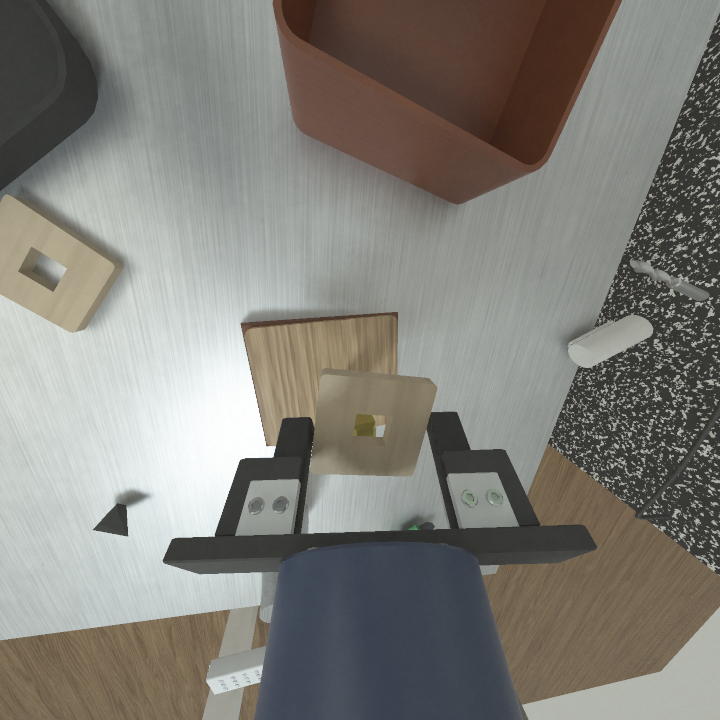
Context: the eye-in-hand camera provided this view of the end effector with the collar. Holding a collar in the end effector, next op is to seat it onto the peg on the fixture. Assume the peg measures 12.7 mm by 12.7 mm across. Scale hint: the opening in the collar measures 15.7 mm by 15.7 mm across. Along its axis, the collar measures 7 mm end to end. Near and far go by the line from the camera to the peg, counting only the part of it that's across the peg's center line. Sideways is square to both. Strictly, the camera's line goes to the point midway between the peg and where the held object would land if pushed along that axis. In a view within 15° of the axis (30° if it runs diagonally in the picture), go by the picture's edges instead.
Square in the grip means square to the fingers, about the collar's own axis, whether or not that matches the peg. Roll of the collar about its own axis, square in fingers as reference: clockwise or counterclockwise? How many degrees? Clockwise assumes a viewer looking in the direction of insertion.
11 degrees clockwise
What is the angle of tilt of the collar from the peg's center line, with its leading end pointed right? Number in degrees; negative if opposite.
+8
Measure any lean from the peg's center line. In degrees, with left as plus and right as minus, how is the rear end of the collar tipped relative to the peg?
+8°
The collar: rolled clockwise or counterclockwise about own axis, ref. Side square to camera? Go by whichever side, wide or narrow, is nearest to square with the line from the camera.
clockwise
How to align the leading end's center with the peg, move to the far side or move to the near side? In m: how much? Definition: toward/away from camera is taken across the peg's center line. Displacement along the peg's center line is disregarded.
0.015 m to the far side
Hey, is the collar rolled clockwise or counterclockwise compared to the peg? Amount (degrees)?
11 degrees clockwise
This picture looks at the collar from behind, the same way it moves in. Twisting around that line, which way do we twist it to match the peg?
Counterclockwise.
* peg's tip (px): (365,436)
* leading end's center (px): (369,421)
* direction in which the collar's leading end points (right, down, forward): [-0.12, -0.34, 0.93]
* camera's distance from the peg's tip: 13.6 cm
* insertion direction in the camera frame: [-0.26, -0.33, 0.91]
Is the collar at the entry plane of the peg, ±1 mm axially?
no
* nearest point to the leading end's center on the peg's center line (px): (371,450)
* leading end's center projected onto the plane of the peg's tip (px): (362,409)
